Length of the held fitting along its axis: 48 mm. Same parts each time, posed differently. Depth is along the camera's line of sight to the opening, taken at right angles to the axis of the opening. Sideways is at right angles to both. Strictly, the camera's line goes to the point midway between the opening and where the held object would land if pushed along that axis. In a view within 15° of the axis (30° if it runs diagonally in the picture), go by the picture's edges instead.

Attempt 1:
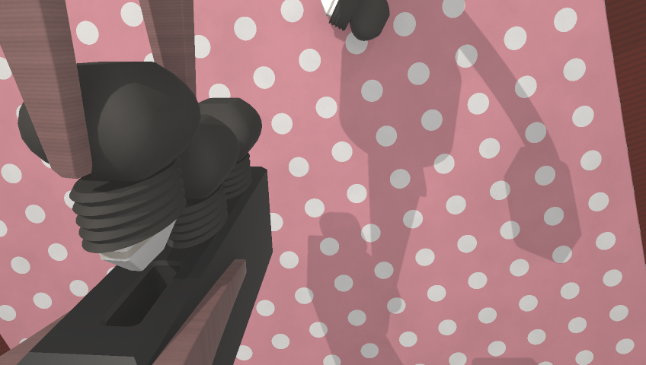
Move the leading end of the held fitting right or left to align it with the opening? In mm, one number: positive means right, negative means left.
-2

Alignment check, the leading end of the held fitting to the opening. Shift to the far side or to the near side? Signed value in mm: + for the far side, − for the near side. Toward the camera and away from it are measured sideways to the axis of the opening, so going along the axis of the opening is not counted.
-2

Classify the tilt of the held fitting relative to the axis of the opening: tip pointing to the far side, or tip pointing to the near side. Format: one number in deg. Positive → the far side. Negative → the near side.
0

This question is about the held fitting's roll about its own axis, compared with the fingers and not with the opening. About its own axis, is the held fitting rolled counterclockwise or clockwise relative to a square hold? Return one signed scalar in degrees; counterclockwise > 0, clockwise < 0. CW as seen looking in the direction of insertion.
8
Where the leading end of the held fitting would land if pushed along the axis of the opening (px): (152, 282)

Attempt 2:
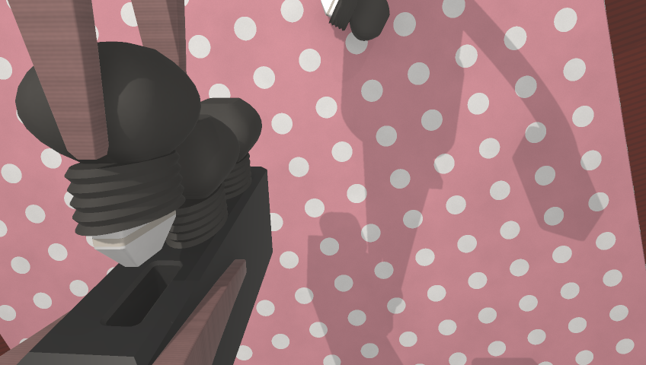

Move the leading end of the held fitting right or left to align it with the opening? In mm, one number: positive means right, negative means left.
-1

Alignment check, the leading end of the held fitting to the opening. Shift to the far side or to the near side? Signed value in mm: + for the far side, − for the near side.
3

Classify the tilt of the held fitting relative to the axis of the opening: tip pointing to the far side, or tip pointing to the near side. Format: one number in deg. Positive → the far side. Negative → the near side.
-9

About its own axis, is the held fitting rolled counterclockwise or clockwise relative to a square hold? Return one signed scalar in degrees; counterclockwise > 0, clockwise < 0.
0
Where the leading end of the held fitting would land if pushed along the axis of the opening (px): (152, 293)

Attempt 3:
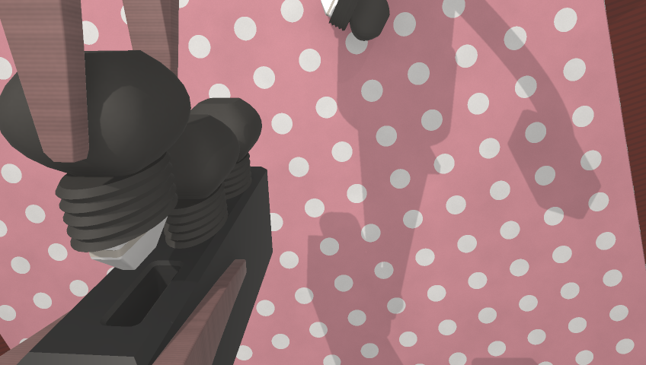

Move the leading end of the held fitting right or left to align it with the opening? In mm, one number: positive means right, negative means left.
0

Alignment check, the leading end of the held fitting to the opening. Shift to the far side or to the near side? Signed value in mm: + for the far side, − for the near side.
0

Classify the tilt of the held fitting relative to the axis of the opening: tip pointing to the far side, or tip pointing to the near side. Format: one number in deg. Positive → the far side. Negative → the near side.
0

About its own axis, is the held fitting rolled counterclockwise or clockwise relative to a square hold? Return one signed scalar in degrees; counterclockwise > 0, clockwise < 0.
0
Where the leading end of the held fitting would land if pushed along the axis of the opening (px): (146, 289)

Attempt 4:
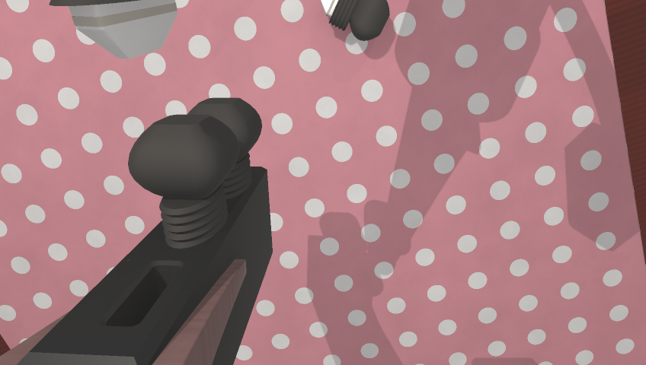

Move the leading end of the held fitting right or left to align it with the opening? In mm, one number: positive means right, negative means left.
-9

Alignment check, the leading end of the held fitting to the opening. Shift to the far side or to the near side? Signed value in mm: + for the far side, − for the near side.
-7

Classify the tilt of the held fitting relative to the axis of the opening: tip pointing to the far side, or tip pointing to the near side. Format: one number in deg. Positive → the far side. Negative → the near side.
9
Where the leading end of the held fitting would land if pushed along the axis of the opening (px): (178, 265)

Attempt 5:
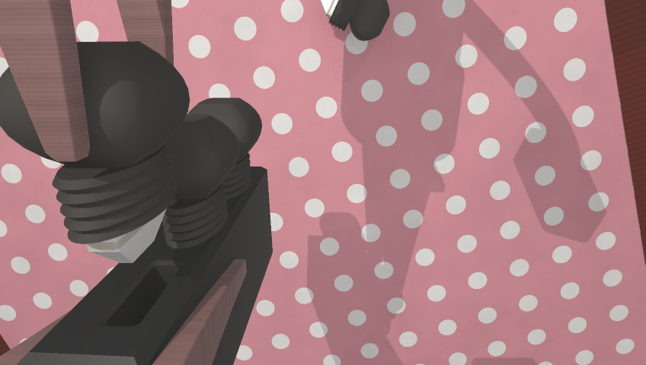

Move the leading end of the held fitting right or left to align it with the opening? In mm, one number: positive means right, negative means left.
0

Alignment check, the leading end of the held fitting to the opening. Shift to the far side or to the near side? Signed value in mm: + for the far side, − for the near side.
0

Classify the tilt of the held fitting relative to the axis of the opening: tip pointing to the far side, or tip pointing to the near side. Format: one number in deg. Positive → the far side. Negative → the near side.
0

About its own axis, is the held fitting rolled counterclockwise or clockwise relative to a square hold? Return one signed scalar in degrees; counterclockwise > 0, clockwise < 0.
0
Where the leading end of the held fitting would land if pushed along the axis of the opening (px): (146, 289)

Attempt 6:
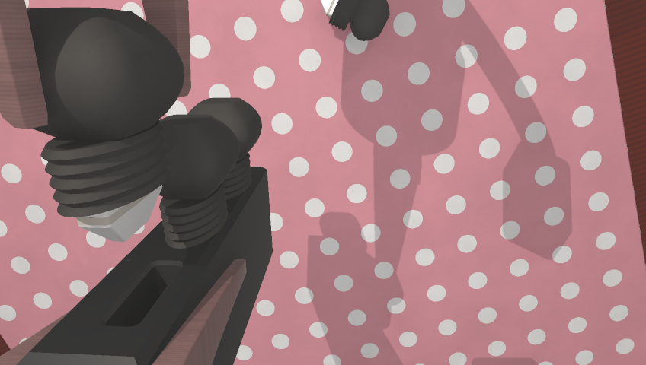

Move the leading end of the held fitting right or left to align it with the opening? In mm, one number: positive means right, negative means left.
0

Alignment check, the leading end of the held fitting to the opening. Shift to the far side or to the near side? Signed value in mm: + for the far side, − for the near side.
0

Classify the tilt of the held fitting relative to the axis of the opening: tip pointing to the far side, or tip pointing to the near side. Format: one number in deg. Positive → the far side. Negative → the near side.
0

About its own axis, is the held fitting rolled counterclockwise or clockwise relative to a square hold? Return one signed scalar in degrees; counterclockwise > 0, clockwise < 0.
17
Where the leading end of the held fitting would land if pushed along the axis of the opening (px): (144, 289)

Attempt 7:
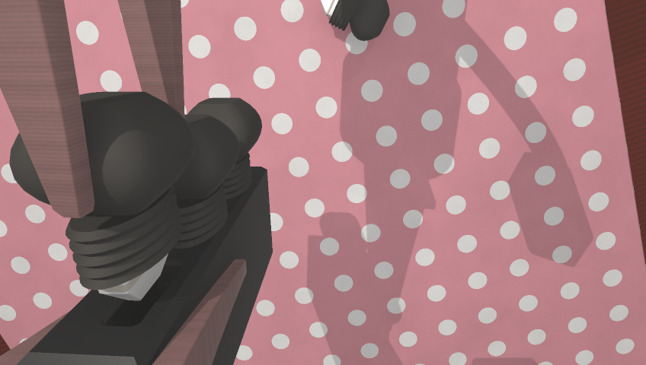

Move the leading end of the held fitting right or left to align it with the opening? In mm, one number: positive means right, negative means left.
0

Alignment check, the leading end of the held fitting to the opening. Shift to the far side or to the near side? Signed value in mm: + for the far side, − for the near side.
0

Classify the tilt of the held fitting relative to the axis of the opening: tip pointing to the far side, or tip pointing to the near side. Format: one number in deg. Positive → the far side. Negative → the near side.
0

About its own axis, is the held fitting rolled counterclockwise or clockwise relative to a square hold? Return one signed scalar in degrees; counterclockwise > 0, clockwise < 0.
5
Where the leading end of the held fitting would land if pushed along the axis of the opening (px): (145, 288)

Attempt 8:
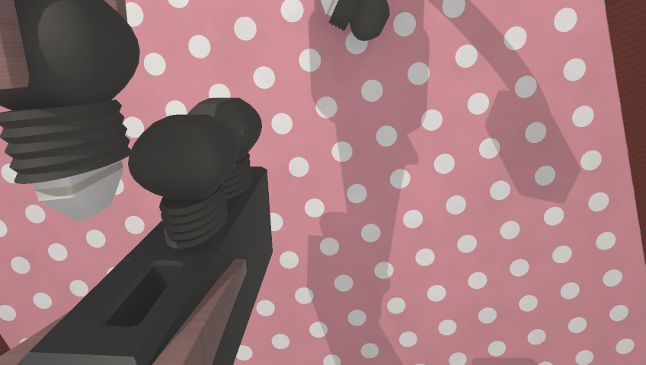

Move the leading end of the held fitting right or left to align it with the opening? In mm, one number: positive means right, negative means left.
7

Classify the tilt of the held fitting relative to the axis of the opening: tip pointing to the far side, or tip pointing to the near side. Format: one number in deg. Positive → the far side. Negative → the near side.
-7

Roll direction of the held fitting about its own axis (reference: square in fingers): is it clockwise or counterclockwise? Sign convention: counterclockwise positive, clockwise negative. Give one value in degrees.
6
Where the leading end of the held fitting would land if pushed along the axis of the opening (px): (115, 292)
